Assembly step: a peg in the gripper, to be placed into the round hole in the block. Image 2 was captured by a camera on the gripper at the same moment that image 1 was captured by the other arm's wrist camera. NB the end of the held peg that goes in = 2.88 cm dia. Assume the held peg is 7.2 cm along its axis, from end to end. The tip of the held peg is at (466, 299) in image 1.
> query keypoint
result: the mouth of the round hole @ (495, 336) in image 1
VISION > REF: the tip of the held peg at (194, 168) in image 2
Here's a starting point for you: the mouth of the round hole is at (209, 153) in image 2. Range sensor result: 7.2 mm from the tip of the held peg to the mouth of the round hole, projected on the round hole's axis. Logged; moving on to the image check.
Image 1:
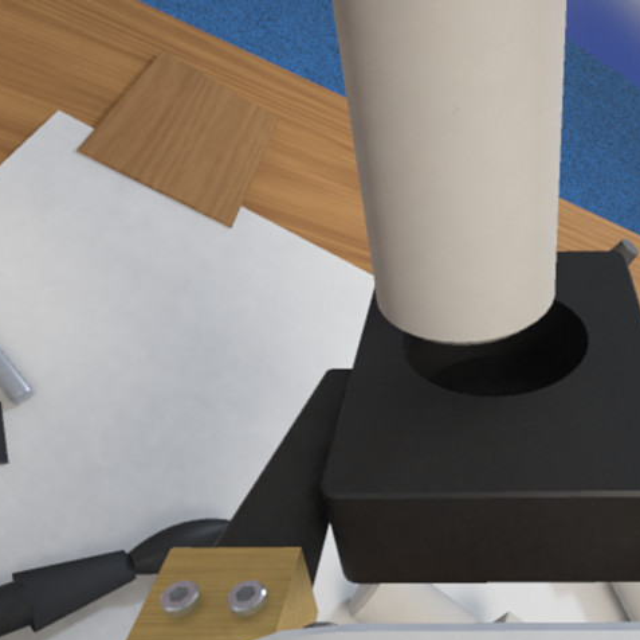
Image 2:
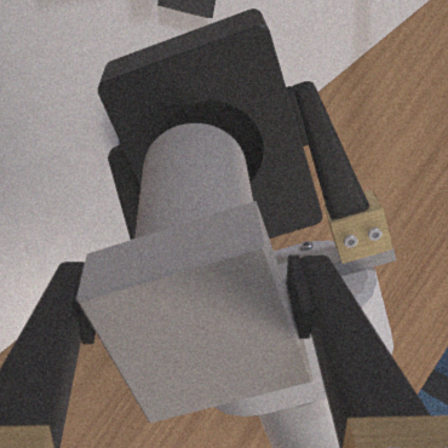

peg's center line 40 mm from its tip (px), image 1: (452, 35)
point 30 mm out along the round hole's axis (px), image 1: (491, 165)
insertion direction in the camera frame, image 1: [0.02, 0.79, 0.61]
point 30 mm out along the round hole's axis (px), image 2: (213, 204)
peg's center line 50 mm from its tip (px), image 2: (198, 273)
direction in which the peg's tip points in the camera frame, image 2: [-0.01, -0.54, 0.84]
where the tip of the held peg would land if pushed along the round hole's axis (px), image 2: (194, 157)
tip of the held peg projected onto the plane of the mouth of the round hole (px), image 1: (468, 335)

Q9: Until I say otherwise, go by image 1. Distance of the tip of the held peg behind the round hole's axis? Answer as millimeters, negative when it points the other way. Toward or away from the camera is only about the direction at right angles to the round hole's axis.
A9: +0.5

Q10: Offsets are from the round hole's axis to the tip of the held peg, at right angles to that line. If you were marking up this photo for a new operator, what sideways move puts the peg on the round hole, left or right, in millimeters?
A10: Right, 4.6 mm

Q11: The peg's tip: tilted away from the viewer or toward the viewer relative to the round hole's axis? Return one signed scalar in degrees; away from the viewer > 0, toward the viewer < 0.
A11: 0

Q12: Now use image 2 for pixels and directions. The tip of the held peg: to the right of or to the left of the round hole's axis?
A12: left
